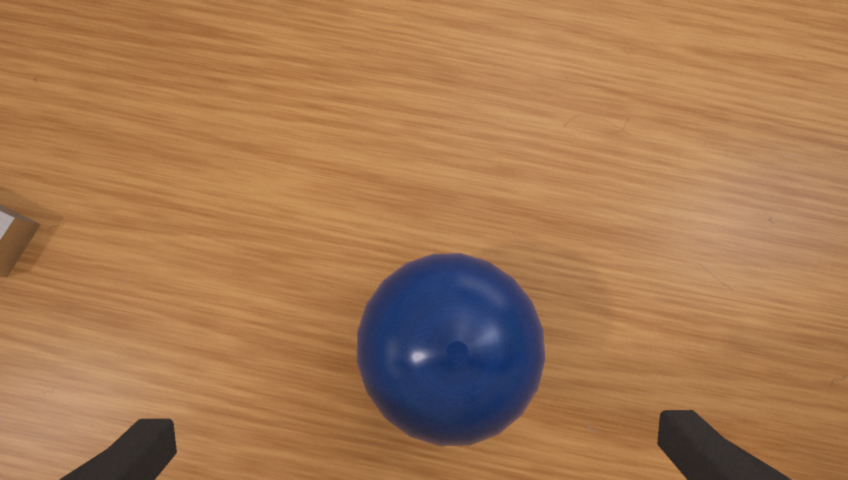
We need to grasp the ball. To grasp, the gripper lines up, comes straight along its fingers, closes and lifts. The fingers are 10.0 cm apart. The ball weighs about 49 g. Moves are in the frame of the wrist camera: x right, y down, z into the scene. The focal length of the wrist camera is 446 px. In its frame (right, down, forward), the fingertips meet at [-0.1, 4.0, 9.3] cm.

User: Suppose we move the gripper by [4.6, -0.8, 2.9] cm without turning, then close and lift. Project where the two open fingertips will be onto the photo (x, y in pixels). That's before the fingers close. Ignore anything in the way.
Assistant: [406, 358] and [769, 352]

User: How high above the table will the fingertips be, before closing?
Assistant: 3.5 cm

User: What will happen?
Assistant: A finger hits the ball on the way in.

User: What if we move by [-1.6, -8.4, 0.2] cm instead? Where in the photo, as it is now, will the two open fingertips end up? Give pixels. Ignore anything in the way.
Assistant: [106, 34] and [579, 33]
